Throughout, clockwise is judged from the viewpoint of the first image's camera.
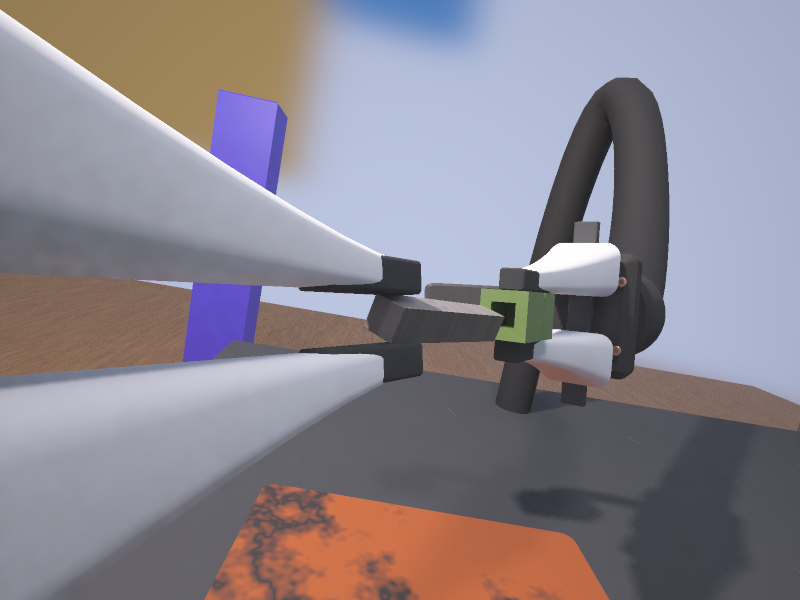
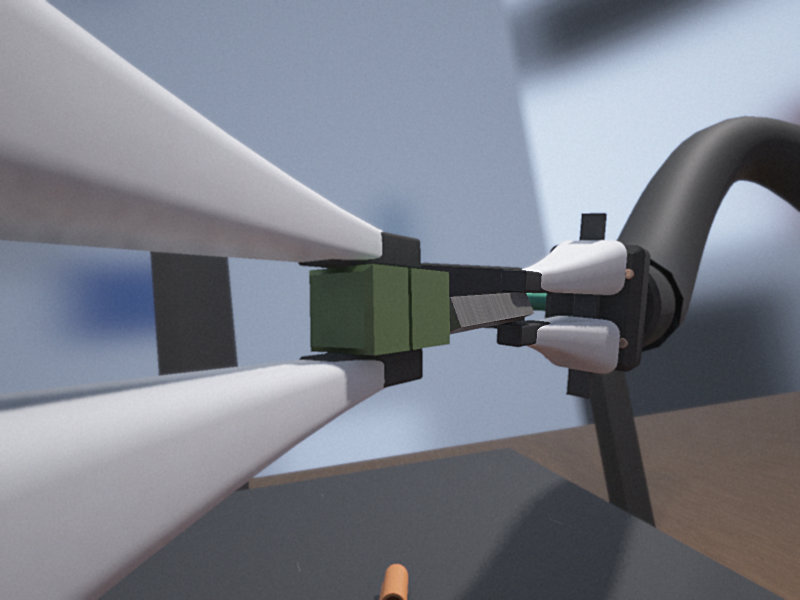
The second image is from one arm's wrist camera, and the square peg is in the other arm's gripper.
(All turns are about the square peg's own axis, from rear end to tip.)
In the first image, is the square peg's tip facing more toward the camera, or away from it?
Away
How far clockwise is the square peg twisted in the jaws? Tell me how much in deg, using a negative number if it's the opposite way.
+26
